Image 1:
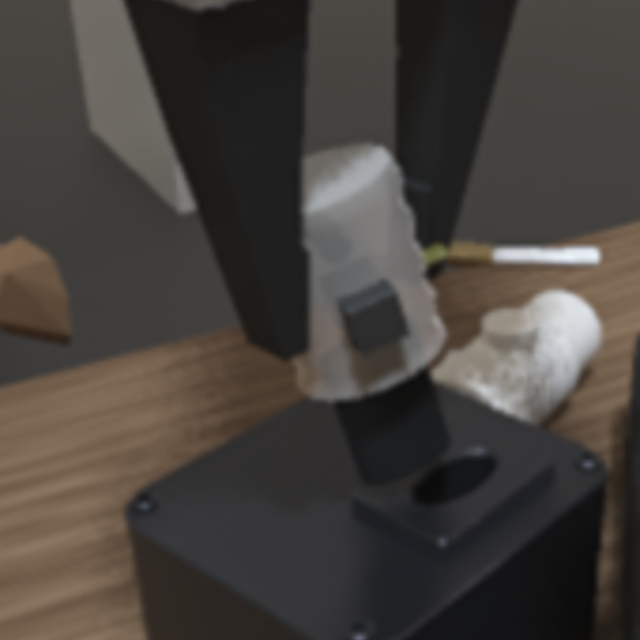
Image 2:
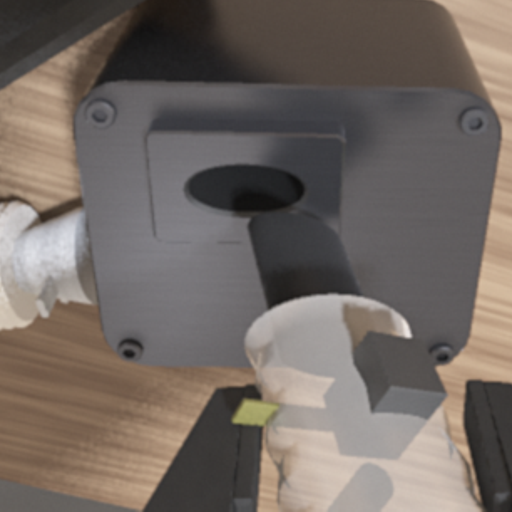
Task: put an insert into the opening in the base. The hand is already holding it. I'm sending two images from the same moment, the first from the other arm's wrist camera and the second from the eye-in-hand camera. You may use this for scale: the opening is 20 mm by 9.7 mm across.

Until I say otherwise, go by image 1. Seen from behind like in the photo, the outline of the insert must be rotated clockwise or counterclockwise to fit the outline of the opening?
counterclockwise

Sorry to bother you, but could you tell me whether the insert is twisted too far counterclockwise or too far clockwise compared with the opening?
Clockwise

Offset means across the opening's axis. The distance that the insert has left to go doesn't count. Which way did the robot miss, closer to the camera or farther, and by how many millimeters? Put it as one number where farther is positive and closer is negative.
-4 mm

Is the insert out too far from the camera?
No

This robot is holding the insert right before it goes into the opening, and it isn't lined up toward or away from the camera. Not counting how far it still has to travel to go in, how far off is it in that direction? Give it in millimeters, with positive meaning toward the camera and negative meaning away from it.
+4 mm

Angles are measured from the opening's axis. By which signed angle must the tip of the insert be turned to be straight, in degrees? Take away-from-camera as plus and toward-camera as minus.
-8°

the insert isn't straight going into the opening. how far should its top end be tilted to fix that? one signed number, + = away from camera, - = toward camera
+8°

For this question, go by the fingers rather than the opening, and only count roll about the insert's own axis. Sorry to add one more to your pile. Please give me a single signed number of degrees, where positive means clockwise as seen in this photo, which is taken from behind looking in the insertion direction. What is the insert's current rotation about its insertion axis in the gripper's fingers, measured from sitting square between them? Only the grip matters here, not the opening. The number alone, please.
29

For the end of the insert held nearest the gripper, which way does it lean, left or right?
left

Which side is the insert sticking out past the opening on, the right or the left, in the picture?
left

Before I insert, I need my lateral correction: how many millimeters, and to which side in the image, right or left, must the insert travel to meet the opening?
8 mm, right
